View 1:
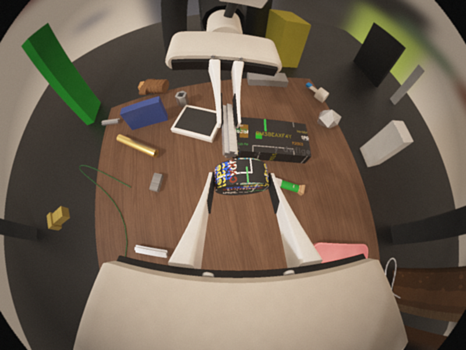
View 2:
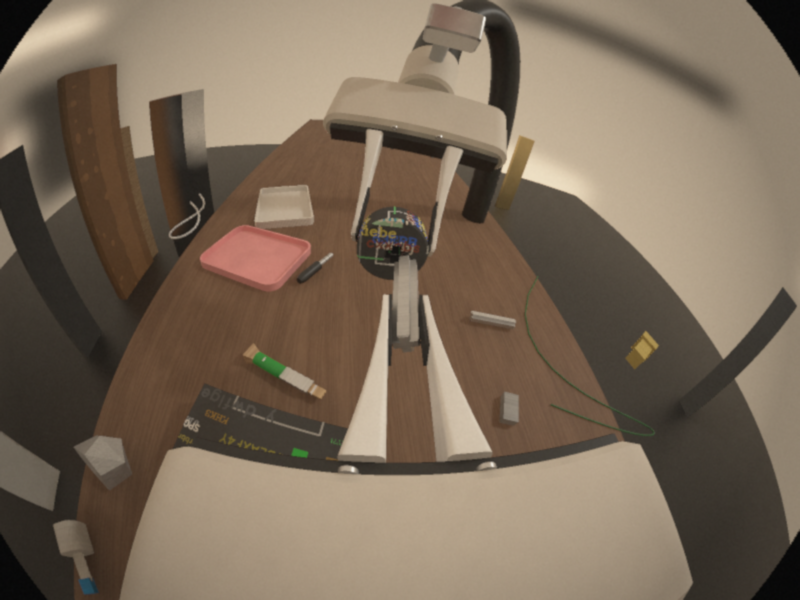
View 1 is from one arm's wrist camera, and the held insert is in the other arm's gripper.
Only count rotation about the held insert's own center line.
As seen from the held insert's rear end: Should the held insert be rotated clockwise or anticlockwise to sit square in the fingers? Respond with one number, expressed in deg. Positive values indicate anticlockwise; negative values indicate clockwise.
-13
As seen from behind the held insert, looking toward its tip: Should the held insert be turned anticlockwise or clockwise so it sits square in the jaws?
clockwise
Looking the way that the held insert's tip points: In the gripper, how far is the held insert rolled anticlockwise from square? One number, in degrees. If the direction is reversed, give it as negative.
+13
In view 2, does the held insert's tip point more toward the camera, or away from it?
away
